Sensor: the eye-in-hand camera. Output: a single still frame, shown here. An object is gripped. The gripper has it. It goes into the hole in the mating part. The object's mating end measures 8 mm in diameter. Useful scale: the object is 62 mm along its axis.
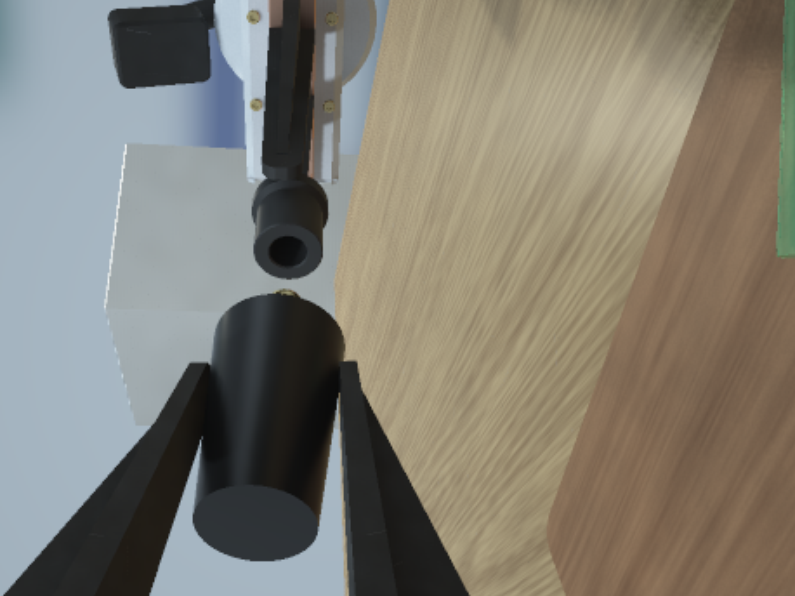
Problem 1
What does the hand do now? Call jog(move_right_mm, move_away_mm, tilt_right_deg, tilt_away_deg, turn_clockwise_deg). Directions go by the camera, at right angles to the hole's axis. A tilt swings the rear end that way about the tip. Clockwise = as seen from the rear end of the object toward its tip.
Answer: jog(0.1, 3.8, 3, 1, 0)
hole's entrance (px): (288, 252)
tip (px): (285, 301)
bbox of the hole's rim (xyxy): [269, 237, 306, 267]
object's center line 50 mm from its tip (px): (262, 470)
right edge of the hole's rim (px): (306, 253)
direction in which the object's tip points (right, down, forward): [0.05, -0.66, 0.75]
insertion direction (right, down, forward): [-0.01, -0.67, 0.74]
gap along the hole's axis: 24 mm
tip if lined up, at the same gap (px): (285, 314)
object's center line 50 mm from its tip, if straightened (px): (277, 473)
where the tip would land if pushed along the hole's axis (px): (288, 240)
